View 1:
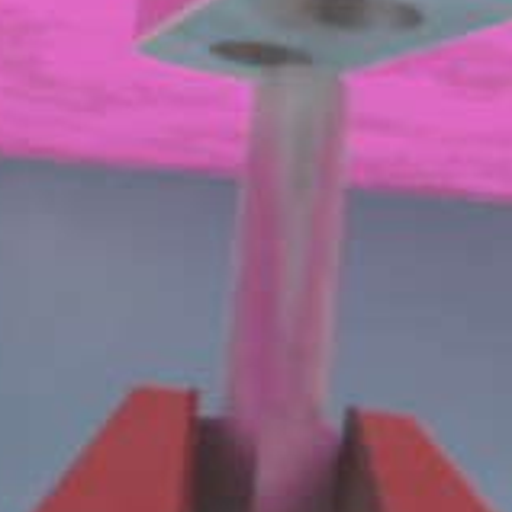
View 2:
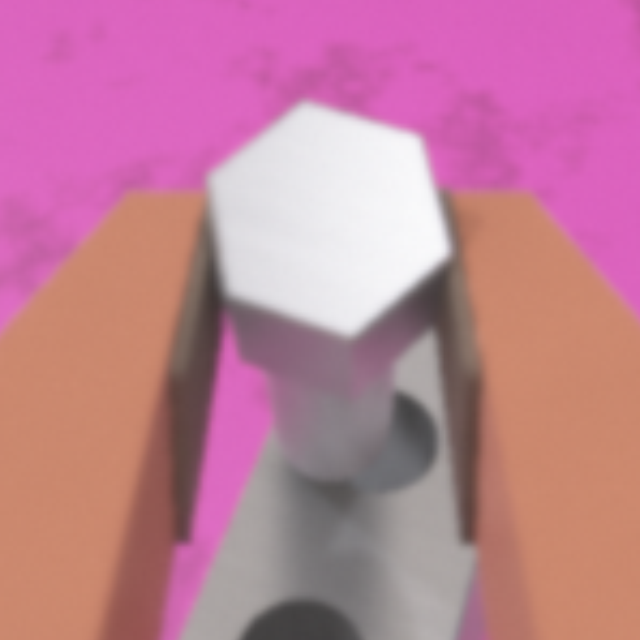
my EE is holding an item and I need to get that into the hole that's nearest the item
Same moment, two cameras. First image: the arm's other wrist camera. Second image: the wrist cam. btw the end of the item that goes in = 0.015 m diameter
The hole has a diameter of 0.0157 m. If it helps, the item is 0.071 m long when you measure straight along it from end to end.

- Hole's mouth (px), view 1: (260, 55)
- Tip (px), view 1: (300, 93)
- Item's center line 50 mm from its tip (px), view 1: (270, 418)
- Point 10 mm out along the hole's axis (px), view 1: (252, 125)
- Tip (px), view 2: (331, 419)
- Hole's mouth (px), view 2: (380, 438)
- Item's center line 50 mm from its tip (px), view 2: (328, 293)
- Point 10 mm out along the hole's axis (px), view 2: (382, 392)
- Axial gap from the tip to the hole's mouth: 4.6 mm
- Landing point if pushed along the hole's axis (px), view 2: (332, 440)
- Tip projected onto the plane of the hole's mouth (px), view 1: (304, 61)
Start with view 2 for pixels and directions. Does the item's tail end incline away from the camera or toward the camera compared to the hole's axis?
Toward
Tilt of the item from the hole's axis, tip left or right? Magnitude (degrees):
0°
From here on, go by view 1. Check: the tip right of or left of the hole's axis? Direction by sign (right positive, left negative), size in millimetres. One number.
6.4
